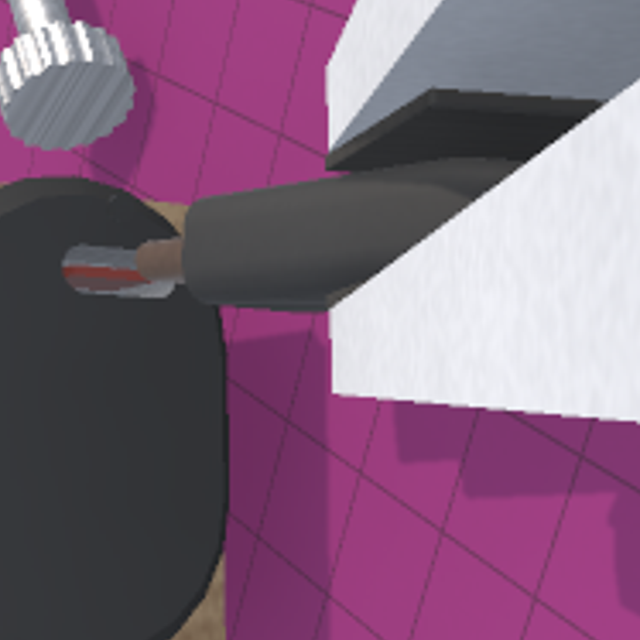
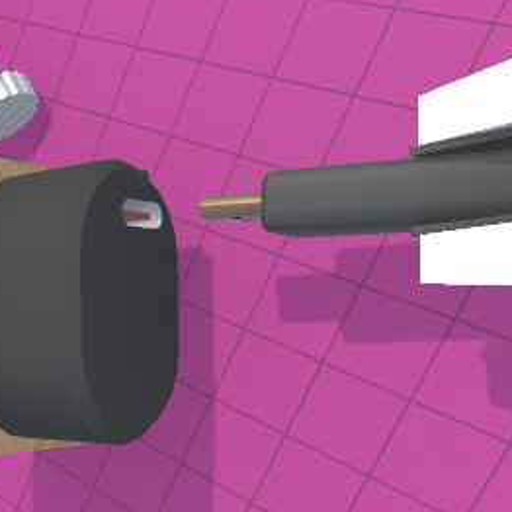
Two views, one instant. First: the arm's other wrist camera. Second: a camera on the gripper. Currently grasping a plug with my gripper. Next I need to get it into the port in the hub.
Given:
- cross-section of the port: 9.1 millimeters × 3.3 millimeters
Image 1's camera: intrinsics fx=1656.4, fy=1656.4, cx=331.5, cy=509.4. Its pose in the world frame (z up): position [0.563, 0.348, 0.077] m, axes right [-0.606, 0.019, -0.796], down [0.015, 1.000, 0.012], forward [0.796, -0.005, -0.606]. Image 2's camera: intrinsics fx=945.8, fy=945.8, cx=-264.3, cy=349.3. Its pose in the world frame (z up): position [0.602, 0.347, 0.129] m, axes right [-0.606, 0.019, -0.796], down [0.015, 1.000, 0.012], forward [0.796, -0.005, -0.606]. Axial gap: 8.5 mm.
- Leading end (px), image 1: (183, 265)
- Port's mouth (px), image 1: (120, 272)
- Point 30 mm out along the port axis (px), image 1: (390, 206)
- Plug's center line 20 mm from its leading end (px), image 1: (401, 240)
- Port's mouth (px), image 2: (142, 213)
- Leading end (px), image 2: (211, 210)
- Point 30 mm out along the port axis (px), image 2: (432, 176)
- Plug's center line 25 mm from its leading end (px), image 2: (483, 191)
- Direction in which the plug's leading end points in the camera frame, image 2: [-0.69, -0.04, 0.72]
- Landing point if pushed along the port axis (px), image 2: (141, 218)
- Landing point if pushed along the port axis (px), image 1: (118, 280)
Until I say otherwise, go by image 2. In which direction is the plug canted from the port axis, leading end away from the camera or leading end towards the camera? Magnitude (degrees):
Towards, 6°
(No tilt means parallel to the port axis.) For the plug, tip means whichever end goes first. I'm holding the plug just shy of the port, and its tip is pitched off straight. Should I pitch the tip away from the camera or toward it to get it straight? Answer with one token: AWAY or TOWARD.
AWAY
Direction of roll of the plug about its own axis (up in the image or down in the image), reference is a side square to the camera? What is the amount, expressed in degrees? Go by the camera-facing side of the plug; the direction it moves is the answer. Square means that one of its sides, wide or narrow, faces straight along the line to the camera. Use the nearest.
Up, 6°
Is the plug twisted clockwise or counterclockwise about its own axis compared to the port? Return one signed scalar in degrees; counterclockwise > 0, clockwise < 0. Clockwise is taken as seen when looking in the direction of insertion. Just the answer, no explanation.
0
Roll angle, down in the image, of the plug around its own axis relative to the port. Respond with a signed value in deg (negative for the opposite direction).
0
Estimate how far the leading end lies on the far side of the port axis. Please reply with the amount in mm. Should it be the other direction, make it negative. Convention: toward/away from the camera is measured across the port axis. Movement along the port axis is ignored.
-0.2
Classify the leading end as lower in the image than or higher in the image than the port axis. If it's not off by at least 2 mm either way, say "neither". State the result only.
neither
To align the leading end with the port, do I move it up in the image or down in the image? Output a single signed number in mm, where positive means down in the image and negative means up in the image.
-0.6
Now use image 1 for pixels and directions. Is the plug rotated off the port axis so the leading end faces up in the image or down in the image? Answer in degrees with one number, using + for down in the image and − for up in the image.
-4
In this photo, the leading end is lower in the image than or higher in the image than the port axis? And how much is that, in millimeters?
Lower, 0.6 mm
